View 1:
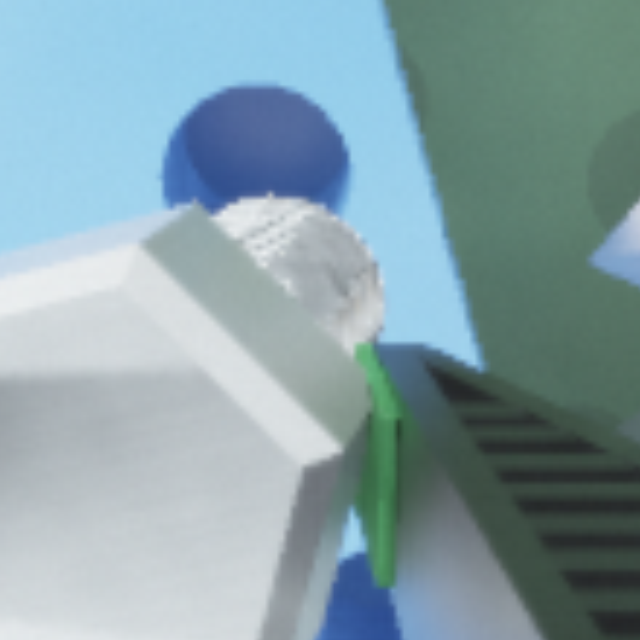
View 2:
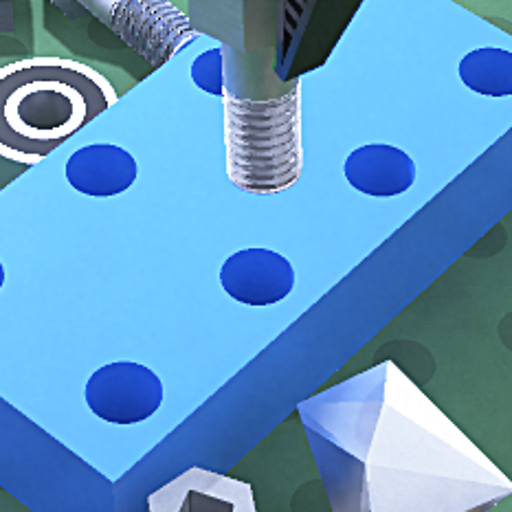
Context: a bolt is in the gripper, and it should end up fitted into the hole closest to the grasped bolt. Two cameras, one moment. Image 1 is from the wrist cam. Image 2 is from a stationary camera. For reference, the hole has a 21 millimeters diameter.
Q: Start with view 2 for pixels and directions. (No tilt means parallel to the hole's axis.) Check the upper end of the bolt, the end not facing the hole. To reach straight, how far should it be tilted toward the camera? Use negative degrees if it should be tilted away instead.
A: 8°

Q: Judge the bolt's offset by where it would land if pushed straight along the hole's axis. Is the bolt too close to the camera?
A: Yes.

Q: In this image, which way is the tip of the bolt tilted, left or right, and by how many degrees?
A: Right, 5 degrees

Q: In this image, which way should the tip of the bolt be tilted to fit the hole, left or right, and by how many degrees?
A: Left, 5 degrees
